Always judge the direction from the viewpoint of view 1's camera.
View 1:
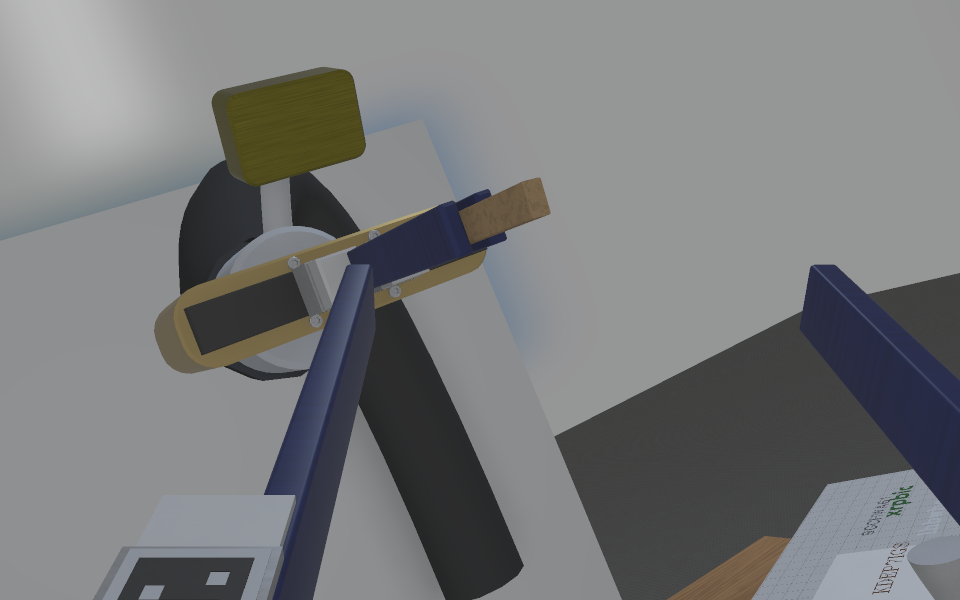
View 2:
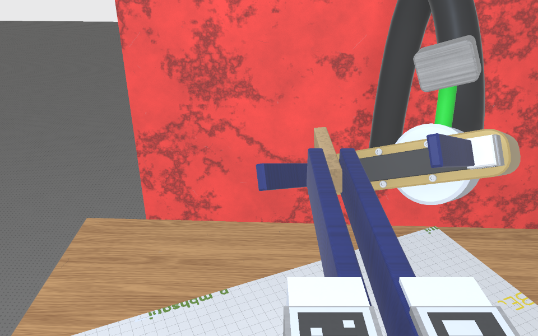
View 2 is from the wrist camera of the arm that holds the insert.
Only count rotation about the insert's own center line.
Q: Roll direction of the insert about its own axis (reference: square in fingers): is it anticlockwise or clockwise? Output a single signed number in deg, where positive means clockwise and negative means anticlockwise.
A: 4
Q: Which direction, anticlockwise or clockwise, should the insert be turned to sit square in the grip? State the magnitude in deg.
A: anticlockwise, 4°
